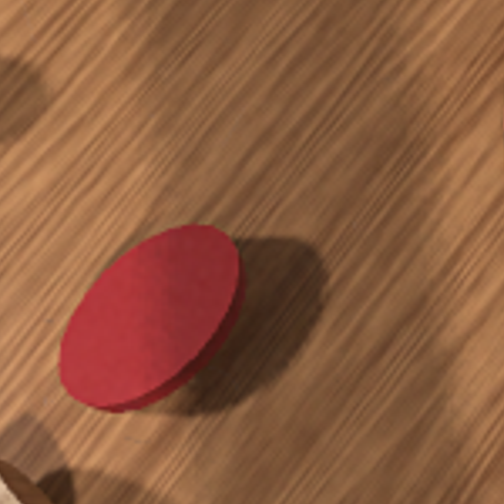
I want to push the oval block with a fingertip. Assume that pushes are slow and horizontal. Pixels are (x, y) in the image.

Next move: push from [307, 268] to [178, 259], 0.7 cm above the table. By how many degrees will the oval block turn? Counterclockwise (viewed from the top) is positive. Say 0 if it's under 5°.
30
